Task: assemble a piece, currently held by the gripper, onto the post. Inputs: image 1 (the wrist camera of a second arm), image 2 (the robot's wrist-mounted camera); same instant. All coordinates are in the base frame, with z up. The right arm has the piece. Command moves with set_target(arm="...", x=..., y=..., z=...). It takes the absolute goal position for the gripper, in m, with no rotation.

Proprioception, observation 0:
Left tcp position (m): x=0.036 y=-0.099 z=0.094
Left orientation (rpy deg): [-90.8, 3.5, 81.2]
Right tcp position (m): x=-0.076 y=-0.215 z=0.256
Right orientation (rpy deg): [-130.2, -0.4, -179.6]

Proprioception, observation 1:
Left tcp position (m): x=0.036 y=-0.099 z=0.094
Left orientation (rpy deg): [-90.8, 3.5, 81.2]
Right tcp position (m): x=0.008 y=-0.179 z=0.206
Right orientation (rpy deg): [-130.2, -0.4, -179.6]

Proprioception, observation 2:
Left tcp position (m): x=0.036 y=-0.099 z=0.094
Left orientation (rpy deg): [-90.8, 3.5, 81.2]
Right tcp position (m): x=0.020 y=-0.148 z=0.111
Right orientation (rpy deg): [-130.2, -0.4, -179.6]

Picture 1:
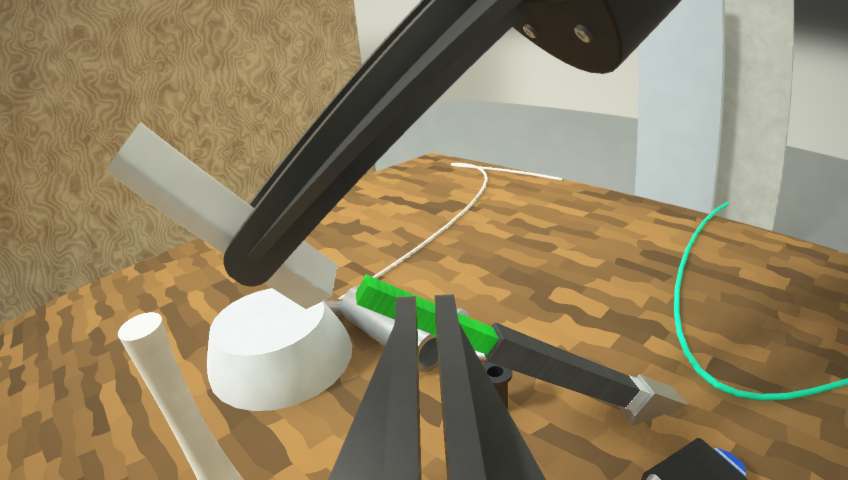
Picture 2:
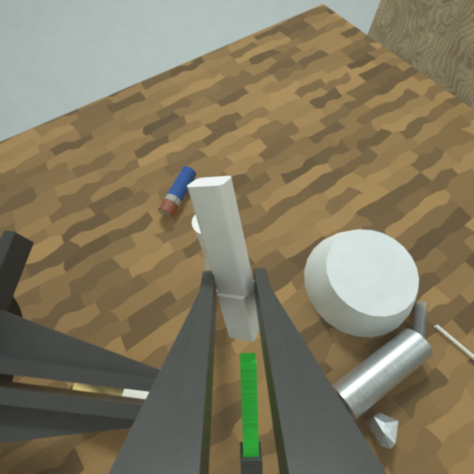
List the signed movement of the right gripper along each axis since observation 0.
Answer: x=0.096 y=0.067 z=-0.145
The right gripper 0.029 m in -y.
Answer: set_target(arm="right", x=0.020, y=-0.177, z=0.111)
